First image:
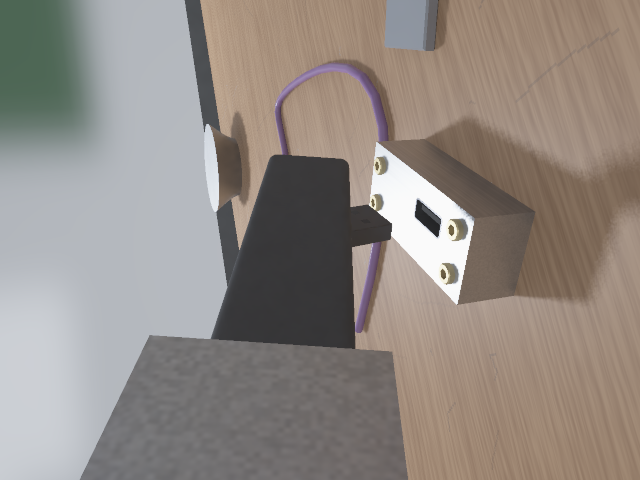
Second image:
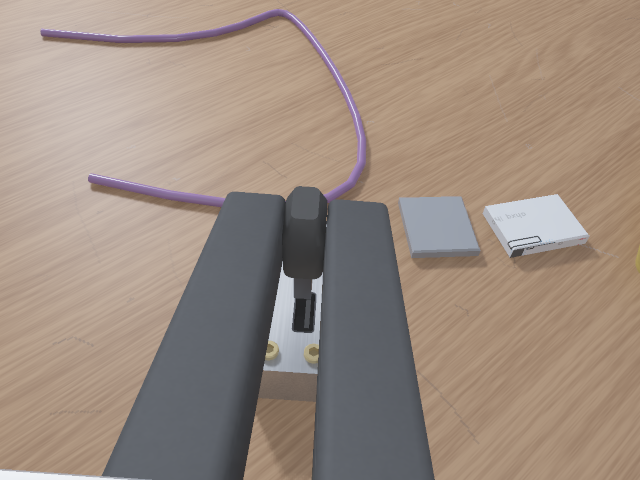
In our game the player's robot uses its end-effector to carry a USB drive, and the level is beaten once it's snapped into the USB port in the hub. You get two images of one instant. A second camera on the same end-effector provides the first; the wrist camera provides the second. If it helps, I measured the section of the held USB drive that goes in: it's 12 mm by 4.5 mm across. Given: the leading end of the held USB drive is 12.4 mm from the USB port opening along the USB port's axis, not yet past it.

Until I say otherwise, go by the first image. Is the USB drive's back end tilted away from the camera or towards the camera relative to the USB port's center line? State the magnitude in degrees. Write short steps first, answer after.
If it were straight, the USB drive would be seen about 66° from end-on
It's seen about 60° from end-on
Its back end leans 66 - 60 = 6° towards the camera, so its tip points away from the camera
Answer: 6° towards
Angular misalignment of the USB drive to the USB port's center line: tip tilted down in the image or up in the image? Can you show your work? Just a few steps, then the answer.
Tip at (379, 221)
10 mm back along its center line: (344, 227)
If it were straight, that would be at (342, 225)
The difference has a component of 2.6 px down in the image
At about 4.13 px/mm, that's 2.6 / 4.13 = 0.6 mm
Its back end leans asin(0.6 / 10) = 3° that way, so its tip points up in the image
Answer: up
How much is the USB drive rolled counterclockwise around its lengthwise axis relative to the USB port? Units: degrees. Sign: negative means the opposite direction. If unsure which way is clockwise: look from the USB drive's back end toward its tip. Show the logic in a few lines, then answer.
Across its tip, its midline runs from (378, 229) to (380, 213)
Matched to the USB port, that would run from (378, 229) to (380, 213)
So it's rolled about 0°
Answer: 0
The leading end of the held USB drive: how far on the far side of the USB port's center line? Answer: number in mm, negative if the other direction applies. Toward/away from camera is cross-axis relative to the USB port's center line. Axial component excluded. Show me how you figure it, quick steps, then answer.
The first image: tip at (379, 221), USB port at (427, 217)
The second image: tip at (304, 279), USB port at (304, 311)
Let g be the gap along the axis, d the offset away from the first image's camera, and s the offset downward in the first image
s ≈ -0.3 mm
In the first image it looks 11.8 mm out along the axis: 0.88 g + 0.48 d = 11.8
In the second image it looks -0.5 mm across the axis (right is positive): -0.45 d - 0.9 s = -0.5
Solving: g = 12.5 mm, d = 1.7 mm
Answer: 1.7
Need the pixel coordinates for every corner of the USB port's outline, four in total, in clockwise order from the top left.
(417, 198), (441, 219), (438, 238), (414, 216)
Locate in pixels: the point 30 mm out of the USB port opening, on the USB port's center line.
(314, 229)
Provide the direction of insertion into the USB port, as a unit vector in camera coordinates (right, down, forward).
[0.94, -0.11, 0.31]
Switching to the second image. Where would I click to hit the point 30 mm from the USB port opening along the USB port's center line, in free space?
(308, 240)
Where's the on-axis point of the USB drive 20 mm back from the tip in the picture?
(304, 235)
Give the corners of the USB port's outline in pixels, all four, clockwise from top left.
(296, 292), (315, 293), (312, 331), (293, 330)
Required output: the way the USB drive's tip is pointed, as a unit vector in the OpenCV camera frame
[-0.04, 0.56, 0.83]
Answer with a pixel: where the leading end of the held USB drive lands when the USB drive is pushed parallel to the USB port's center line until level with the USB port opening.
(302, 306)
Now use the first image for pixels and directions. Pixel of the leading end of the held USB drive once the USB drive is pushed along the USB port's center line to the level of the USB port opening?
(423, 217)
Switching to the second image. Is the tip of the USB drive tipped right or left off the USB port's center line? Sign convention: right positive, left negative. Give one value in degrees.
1
